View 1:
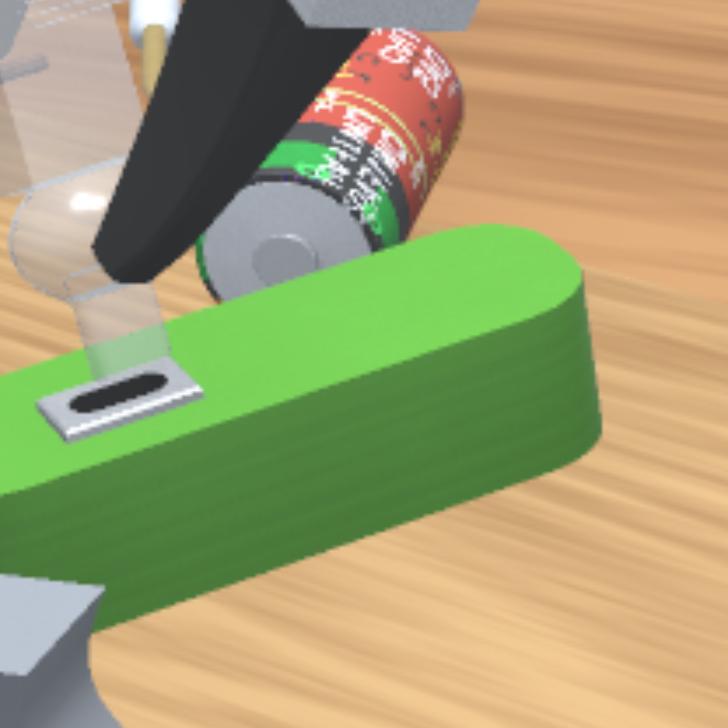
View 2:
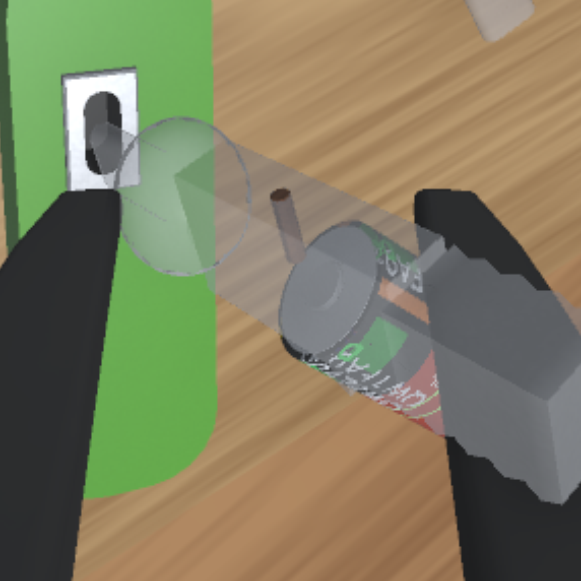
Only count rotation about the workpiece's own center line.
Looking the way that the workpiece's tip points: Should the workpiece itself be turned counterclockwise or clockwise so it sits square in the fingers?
Clockwise

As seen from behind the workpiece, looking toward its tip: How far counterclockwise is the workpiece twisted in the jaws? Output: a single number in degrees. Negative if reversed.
16.9
